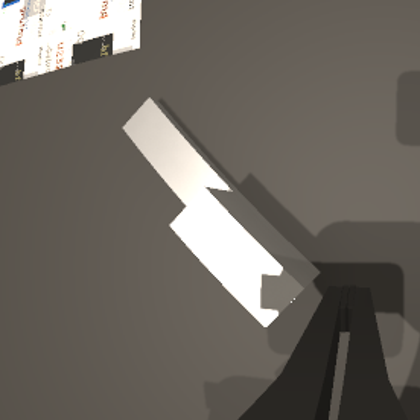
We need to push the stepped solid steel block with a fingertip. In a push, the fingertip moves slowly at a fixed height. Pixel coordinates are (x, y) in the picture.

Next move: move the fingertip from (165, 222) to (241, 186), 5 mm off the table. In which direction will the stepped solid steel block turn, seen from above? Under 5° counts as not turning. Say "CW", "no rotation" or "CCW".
CW

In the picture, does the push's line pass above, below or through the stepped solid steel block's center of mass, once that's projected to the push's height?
Above it

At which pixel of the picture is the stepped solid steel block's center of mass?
(231, 228)
